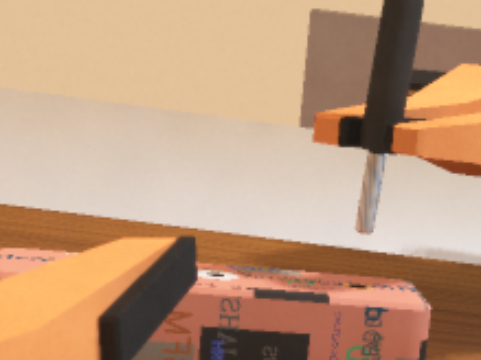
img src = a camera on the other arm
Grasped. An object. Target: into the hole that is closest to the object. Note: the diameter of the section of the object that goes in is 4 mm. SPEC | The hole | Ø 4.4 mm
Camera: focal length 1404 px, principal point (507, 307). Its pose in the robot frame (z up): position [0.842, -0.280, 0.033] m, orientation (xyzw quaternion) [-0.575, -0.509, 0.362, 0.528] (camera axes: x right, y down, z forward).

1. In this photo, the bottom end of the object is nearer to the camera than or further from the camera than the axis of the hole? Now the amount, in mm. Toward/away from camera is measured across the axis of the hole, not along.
Can't tell exactly from this view: somewhere between 4.0 mm nearer and 8.0 mm further. I'd look again from closer, or from another side.

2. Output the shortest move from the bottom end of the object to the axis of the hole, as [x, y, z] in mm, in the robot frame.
[0.0, 0.1, 0.0]

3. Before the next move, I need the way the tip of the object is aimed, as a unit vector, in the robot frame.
[-0.05, -0.06, -1.00]

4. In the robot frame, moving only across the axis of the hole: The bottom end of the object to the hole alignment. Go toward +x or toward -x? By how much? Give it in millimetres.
0.0 mm

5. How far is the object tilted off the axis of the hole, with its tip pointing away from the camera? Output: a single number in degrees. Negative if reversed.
2

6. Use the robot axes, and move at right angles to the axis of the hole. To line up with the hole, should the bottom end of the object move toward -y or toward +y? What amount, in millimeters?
0.1 mm +y
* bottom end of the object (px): (363, 232)
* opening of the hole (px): (358, 286)
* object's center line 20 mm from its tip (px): (379, 140)
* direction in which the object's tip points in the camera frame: [-0.19, 0.96, 0.21]
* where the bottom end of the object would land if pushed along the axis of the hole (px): (357, 286)
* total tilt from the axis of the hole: 4 degrees
